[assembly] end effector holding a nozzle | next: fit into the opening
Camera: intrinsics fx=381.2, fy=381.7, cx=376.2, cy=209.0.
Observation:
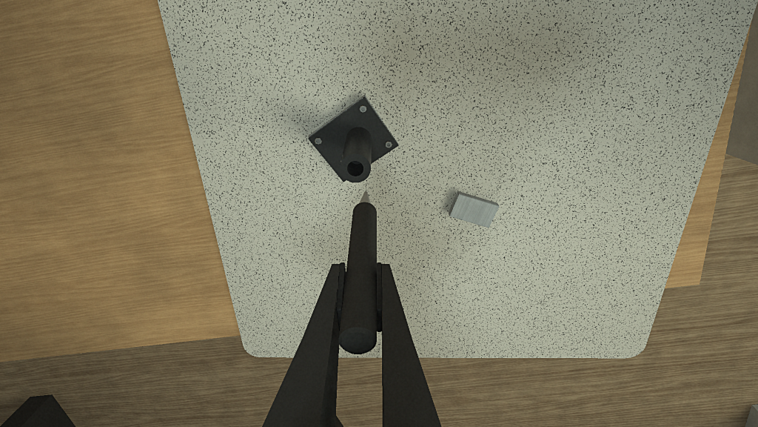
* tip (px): (365, 192)
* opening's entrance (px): (355, 168)
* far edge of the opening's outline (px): (354, 176)
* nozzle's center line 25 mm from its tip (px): (364, 216)
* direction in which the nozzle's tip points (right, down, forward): [0.00, -0.49, 0.87]
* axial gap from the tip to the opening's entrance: 3.90 cm
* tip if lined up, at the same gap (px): (351, 197)
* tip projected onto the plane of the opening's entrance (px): (367, 164)
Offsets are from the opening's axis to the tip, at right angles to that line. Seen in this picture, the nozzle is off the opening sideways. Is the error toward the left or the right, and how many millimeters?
Toward the right, 7.1 mm
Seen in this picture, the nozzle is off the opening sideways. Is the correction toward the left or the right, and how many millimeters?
Toward the left, 7.1 mm
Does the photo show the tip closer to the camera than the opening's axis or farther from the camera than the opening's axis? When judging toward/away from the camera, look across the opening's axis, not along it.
closer
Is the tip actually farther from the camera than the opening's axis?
no
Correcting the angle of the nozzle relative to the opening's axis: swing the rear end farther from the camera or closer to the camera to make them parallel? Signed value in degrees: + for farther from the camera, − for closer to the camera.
-1
